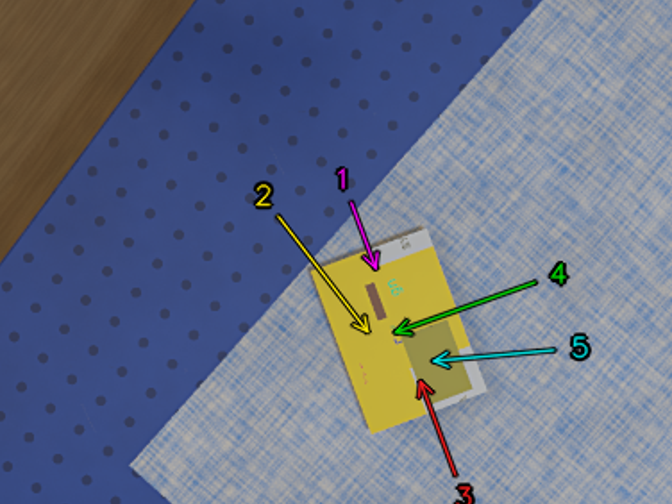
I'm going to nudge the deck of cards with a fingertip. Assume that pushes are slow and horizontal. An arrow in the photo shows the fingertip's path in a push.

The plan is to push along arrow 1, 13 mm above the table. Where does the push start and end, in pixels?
From (351, 202) to (375, 268)

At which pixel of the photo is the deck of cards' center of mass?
(399, 330)

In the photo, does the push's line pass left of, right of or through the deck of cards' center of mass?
Through it

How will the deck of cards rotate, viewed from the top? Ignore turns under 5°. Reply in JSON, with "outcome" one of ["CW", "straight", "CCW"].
{"outcome": "straight"}
